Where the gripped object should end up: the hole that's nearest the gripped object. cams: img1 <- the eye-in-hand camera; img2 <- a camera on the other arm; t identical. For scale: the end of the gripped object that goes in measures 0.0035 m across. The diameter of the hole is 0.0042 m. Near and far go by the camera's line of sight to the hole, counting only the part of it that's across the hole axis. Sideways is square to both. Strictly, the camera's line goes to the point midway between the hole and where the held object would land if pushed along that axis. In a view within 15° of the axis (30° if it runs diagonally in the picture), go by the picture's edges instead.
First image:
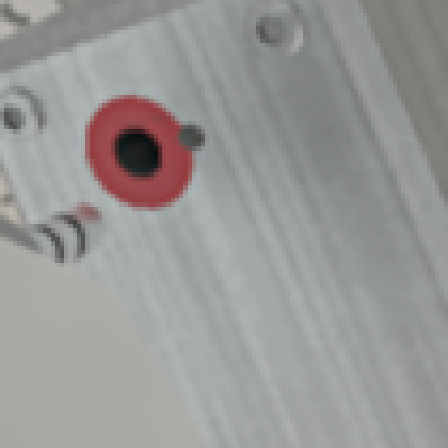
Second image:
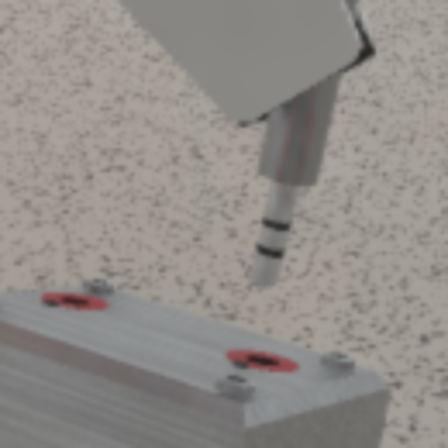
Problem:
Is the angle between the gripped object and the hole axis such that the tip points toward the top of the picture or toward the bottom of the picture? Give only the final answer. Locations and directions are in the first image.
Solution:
down
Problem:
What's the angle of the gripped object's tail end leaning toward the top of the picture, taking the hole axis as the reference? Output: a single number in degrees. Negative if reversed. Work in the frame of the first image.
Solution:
+5
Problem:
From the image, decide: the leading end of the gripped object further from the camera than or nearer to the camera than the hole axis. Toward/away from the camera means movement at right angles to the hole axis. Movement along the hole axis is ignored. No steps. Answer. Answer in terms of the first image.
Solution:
further
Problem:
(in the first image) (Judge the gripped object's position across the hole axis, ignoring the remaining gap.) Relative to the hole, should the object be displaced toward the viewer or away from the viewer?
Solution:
Toward the viewer
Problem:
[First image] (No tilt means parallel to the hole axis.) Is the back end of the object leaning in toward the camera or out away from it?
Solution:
toward
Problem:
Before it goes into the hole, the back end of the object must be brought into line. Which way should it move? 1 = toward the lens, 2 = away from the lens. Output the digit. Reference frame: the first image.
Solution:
2
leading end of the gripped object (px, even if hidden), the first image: [87, 225]
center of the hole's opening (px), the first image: [138, 152]
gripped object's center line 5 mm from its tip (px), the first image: [58, 241]
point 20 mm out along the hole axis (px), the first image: [12, 249]
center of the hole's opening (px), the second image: [262, 361]
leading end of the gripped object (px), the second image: [262, 284]
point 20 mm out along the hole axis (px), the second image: [288, 201]
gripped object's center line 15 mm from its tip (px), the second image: [288, 168]
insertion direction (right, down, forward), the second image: [-0.13, 0.93, 0.36]
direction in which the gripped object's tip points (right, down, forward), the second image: [-0.16, 0.86, 0.49]
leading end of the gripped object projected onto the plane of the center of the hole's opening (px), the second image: [251, 355]
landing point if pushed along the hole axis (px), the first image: [138, 183]
